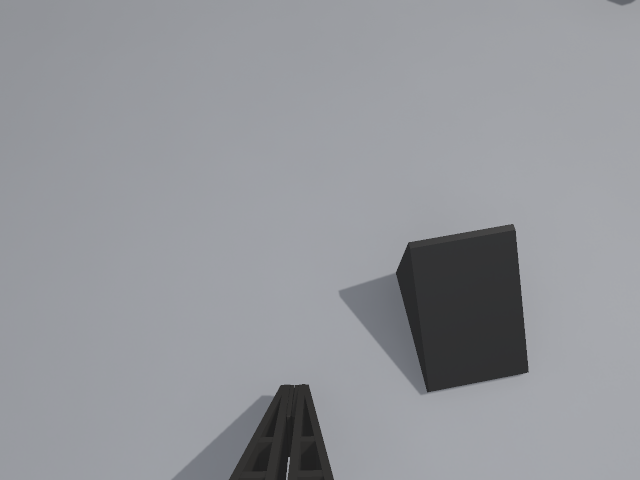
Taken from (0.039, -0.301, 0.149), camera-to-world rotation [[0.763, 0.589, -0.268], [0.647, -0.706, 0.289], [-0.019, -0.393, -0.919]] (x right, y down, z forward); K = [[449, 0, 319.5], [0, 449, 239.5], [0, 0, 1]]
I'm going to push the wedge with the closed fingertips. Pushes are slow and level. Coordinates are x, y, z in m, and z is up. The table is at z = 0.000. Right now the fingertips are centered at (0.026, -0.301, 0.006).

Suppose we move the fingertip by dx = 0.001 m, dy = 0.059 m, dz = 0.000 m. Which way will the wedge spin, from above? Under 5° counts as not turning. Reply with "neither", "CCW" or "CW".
CW
